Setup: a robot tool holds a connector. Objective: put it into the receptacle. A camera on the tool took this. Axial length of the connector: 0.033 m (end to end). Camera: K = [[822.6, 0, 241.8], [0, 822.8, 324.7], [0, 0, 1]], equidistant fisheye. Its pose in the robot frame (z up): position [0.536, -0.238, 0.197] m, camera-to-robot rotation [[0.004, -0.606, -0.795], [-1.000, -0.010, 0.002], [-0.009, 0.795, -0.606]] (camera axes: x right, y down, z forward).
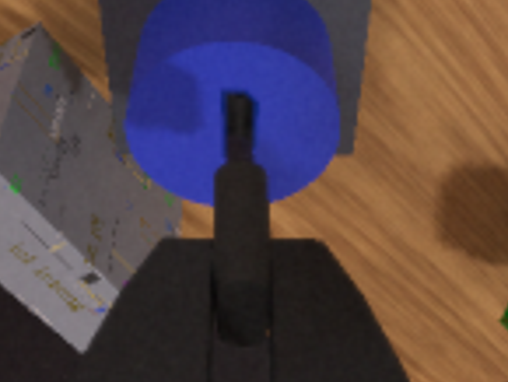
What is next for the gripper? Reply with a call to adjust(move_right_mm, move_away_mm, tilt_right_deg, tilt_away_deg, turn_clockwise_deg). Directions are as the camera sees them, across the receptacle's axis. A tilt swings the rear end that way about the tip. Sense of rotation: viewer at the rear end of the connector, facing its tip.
adjust(0.0, -0.1, -2, -1, 0)
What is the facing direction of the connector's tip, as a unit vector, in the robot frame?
[0.02, 0.03, -1.00]
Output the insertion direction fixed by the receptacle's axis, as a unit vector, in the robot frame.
[0.00, 0.00, -1.00]
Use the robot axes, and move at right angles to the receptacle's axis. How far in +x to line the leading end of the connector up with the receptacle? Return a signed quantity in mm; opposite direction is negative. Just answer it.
0
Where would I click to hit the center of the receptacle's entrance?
[239, 124]
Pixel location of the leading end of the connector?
[239, 165]
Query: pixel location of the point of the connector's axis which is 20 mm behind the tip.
[241, 251]
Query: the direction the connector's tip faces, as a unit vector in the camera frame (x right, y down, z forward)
[-0.02, -0.81, 0.59]
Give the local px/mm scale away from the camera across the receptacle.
4.2
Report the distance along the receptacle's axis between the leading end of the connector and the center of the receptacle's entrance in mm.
11 mm
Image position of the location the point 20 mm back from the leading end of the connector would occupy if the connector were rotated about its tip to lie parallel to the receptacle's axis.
[237, 249]
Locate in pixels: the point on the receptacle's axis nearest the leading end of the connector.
[239, 164]
